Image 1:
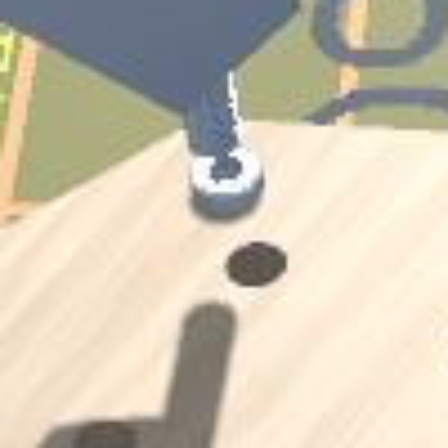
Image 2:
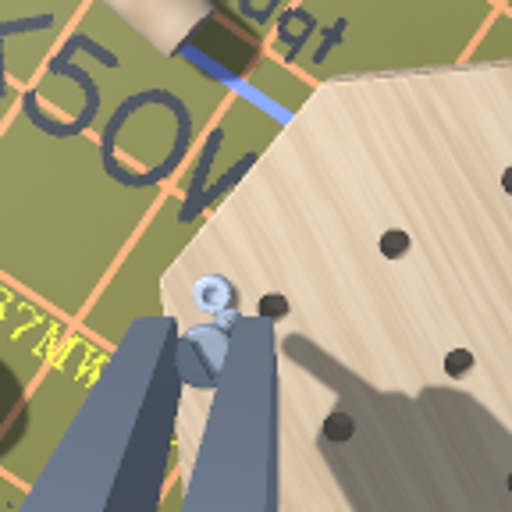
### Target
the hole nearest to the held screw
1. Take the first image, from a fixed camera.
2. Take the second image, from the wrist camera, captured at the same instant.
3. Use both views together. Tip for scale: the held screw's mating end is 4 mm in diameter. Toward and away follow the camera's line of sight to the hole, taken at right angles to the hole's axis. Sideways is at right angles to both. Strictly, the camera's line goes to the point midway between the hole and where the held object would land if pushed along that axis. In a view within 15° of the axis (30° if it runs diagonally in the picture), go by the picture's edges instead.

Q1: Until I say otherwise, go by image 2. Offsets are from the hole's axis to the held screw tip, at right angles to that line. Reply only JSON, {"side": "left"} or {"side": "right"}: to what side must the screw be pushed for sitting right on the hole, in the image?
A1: {"side": "right"}

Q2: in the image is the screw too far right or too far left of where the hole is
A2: too far left
